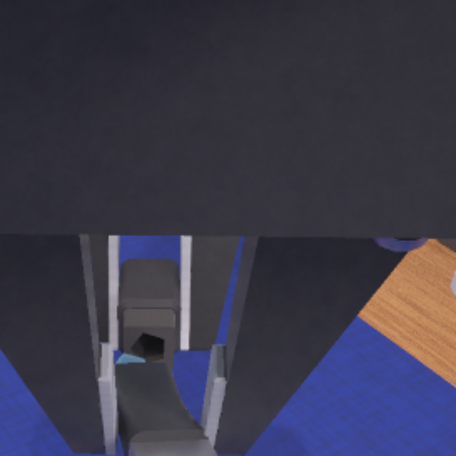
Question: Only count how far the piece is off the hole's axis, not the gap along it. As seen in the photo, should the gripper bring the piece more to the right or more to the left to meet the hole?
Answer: It should bring it more to the right.
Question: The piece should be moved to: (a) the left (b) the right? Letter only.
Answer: b
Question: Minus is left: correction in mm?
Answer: 3.8 mm
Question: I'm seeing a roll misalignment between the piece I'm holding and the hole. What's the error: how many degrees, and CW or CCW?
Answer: 6° CW
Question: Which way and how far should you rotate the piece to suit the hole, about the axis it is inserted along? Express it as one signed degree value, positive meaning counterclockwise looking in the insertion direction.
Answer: +6°
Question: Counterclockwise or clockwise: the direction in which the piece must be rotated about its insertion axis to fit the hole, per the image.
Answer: counterclockwise
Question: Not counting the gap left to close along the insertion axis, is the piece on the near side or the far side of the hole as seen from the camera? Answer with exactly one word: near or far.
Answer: far
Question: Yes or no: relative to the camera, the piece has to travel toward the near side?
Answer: Yes
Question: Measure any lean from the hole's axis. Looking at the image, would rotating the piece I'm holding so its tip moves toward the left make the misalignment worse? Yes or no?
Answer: Yes
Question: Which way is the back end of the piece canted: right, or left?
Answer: It's canted right.
